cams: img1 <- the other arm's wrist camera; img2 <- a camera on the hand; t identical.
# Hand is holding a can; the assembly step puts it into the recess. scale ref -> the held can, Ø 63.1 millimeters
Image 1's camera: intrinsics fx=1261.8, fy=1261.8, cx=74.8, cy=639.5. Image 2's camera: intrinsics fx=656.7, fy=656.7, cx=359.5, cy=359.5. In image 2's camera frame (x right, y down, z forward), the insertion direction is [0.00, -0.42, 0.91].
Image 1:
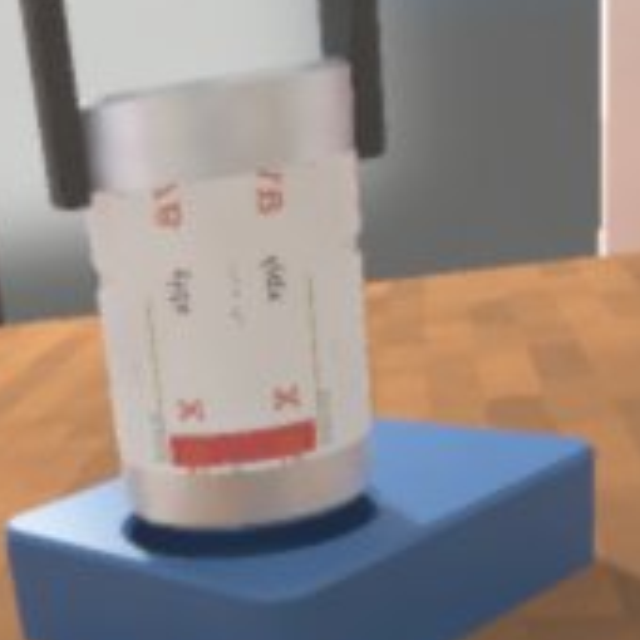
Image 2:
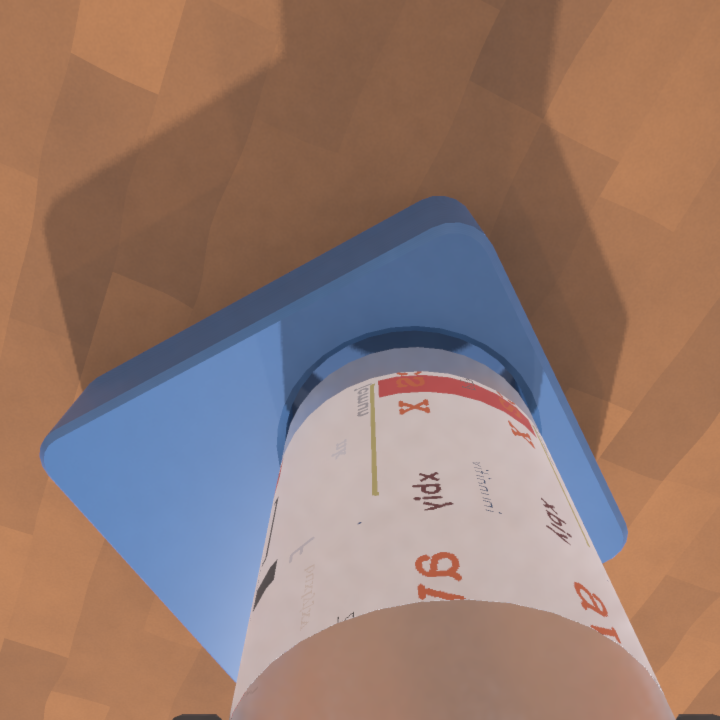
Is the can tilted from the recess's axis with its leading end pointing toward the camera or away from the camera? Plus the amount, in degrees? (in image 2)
0 degrees
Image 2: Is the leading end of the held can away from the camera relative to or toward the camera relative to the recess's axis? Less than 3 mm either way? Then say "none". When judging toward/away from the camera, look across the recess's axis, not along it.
none
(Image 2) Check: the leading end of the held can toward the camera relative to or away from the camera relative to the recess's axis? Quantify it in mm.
toward, 0.5 mm
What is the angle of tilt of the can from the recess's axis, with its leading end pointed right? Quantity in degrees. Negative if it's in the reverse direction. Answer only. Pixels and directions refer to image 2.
0
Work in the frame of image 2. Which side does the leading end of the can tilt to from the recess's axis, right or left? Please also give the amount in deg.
0 degrees
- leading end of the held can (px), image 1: (248,492)
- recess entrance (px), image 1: (250,512)
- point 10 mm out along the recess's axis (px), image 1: (246,475)
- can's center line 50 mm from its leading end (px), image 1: (229,295)
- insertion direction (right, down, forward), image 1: [0.15, 0.91, 0.38]
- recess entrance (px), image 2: (409,448)
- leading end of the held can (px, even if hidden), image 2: (410,459)
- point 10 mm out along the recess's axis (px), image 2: (411,470)
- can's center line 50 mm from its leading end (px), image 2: (428,611)
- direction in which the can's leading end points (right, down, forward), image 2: [0.00, -0.42, 0.91]
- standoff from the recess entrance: 5.7 mm
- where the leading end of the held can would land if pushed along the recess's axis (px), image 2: (409,447)
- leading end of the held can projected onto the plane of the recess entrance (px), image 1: (251,512)
